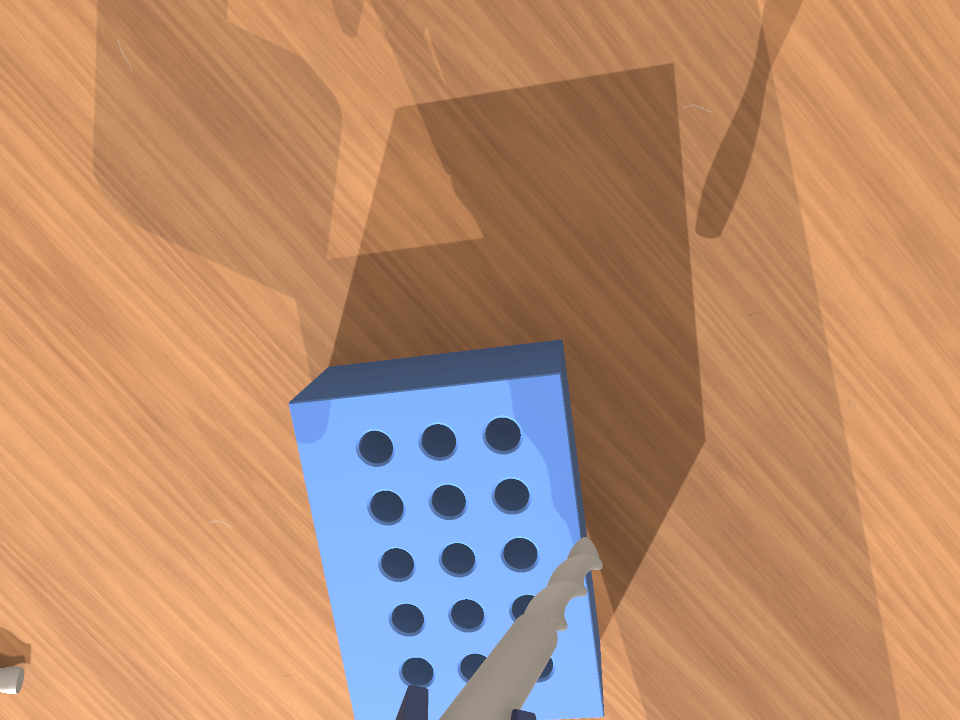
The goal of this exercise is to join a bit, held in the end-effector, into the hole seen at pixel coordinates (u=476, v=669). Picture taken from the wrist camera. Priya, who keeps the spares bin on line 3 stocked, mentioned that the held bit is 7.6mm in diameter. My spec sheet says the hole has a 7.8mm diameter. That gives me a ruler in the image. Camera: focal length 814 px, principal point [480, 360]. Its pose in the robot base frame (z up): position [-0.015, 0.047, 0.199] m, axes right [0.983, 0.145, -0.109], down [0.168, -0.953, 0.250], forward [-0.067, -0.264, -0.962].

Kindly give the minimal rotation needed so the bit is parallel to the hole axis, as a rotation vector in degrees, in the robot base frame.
[11, 13, 0]
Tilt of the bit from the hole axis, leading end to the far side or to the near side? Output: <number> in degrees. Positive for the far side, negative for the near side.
12
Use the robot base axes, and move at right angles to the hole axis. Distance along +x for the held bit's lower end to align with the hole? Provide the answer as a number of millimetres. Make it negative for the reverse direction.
-20.6
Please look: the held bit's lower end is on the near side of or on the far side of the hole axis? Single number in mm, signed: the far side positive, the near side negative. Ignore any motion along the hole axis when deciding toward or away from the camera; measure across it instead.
-34.7
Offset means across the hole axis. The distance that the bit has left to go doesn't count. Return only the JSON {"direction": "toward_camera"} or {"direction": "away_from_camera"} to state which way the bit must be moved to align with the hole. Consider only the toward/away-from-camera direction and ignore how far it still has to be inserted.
{"direction": "away_from_camera"}
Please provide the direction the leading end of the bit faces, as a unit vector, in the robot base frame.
[0.23, -0.18, -0.96]
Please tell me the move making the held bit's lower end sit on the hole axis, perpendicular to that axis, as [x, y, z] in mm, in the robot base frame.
[-20.6, -36.5, 0.0]
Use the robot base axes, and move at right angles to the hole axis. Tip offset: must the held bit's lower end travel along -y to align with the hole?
Yes
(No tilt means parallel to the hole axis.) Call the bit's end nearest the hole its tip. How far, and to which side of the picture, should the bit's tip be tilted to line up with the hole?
12° to the left
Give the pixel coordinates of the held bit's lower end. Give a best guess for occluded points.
[590, 553]
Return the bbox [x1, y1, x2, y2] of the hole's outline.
[459, 655, 492, 683]
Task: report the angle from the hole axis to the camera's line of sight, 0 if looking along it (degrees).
36
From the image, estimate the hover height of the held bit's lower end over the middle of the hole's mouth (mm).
2.4
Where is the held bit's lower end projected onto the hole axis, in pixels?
[475, 675]
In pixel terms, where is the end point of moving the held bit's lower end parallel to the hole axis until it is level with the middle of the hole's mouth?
[589, 548]
